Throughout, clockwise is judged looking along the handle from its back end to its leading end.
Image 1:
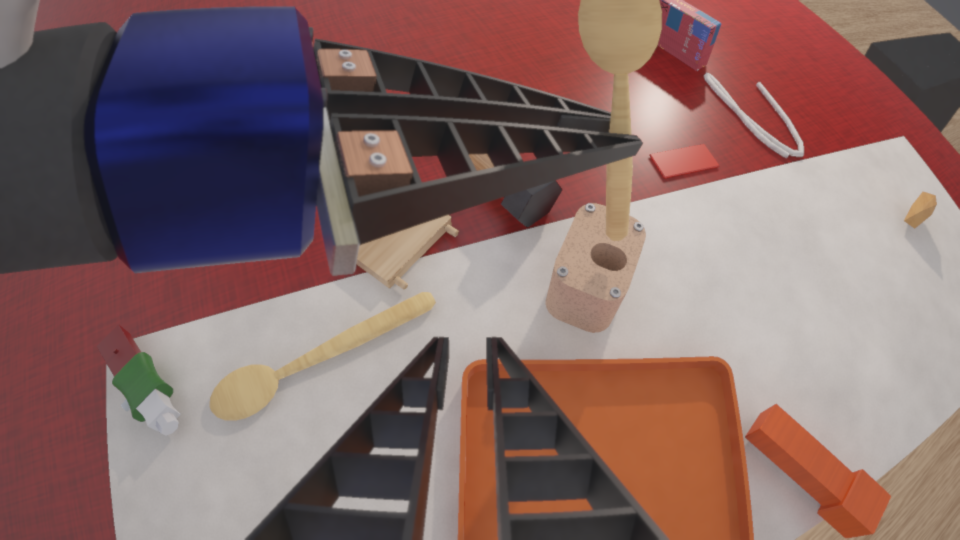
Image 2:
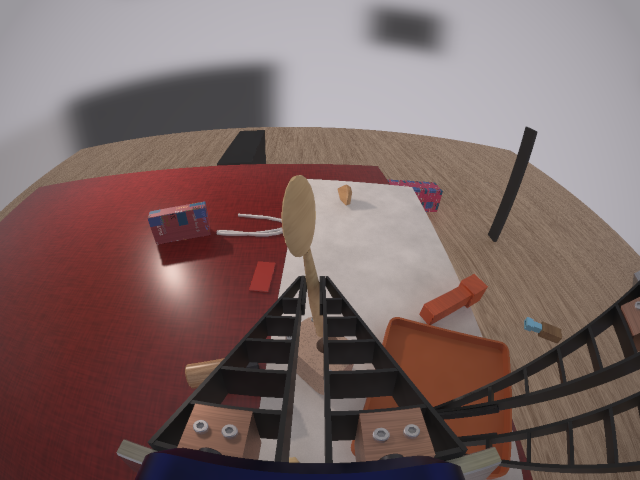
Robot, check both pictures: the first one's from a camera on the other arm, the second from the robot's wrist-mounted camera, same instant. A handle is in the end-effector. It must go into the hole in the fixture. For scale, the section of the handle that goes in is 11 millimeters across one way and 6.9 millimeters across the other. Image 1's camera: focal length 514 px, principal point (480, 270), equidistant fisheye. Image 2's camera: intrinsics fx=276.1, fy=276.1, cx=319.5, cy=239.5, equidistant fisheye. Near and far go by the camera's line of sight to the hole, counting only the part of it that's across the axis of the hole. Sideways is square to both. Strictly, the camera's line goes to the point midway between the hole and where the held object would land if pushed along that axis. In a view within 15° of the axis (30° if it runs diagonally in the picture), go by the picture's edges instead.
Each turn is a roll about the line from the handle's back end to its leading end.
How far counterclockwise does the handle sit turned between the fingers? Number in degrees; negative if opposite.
-24
